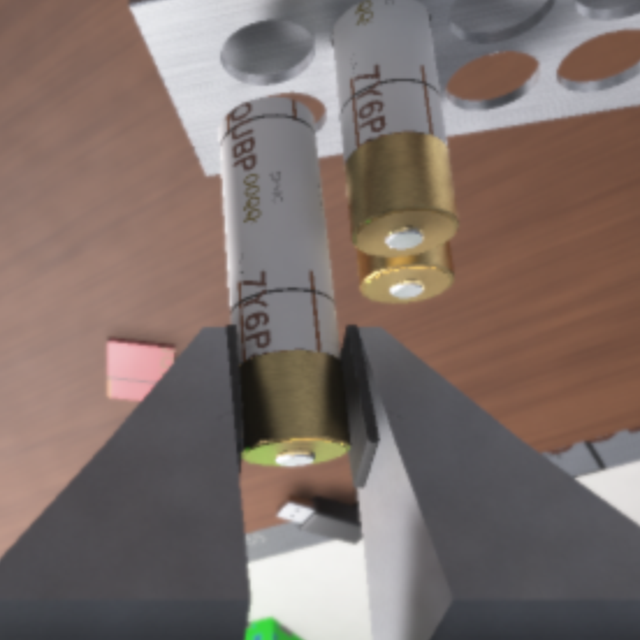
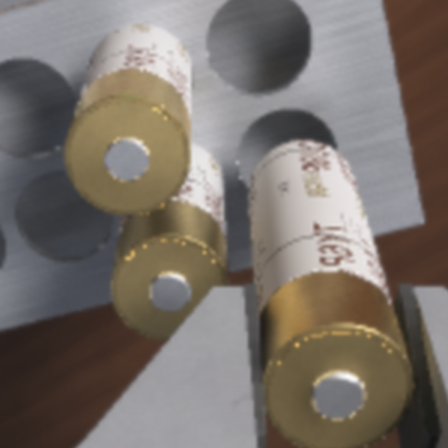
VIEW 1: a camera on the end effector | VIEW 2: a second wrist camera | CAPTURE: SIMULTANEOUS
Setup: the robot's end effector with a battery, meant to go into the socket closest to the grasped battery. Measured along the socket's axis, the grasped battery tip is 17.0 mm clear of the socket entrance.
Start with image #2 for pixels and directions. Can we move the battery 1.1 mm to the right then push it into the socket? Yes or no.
No. That move goes the wrong way. Shift the battery 1.1 mm to the left. Then push it straight in.

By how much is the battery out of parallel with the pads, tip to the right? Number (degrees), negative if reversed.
2
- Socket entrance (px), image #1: (267, 54)
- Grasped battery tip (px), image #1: (266, 126)
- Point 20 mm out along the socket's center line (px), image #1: (272, 139)
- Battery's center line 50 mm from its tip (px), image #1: (287, 368)
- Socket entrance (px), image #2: (287, 158)
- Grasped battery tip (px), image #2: (301, 190)
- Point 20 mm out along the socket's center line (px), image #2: (296, 196)
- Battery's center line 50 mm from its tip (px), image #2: (326, 331)
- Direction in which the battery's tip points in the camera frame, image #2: [0.03, -0.48, 0.87]
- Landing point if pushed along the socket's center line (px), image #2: (293, 158)
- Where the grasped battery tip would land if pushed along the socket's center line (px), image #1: (262, 54)

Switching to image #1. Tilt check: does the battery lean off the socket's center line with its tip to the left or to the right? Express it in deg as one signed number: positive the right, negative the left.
-1
